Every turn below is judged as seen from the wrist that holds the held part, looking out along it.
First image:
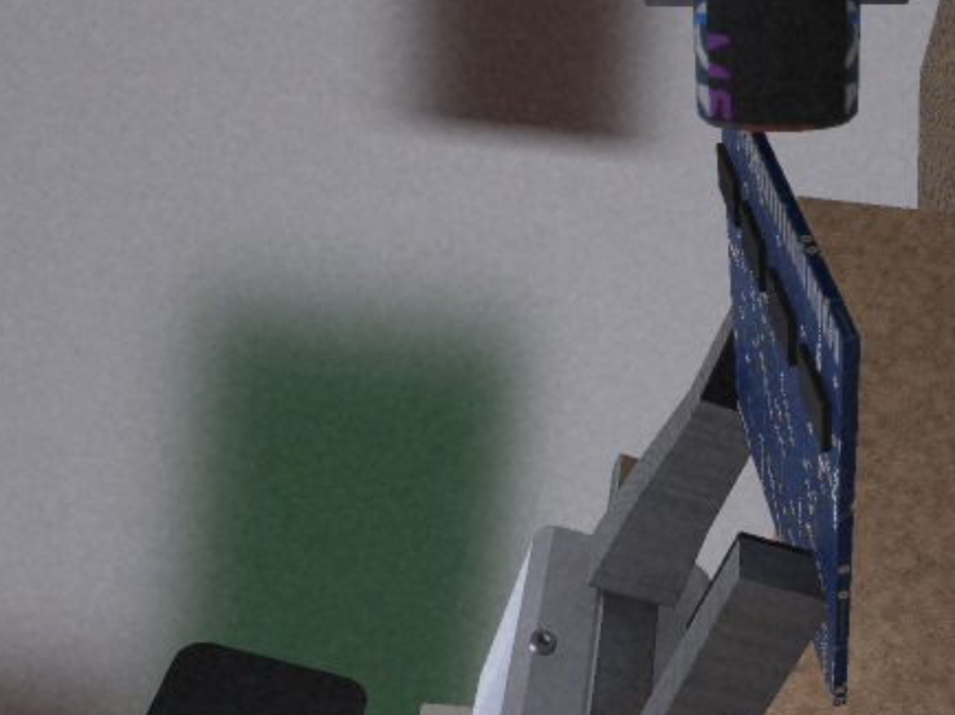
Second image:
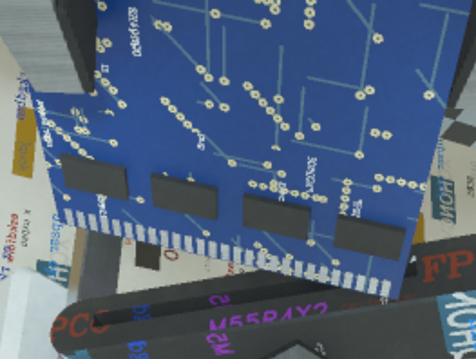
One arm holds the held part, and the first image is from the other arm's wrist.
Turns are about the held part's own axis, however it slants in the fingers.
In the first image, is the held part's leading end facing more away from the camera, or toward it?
Toward

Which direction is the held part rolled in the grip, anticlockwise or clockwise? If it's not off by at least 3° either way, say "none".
Clockwise

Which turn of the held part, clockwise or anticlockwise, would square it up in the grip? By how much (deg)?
Anticlockwise, 13°
